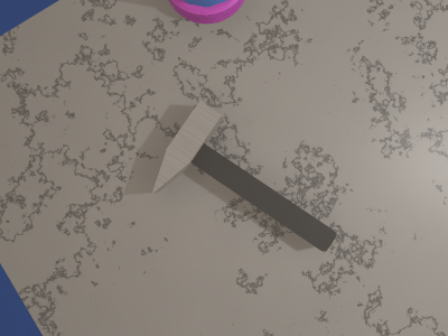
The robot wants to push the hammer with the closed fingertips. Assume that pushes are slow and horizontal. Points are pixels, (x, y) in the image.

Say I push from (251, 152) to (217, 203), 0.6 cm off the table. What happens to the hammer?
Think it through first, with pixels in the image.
In the image, it goes mostly down.
The center of mass is at (196, 148).
The push's line passes right of the center of mass.
Pushing down, right of the center of mass, turns it clockwise.
Answer: It slides, and turns clockwise by about 50° (seen from above).
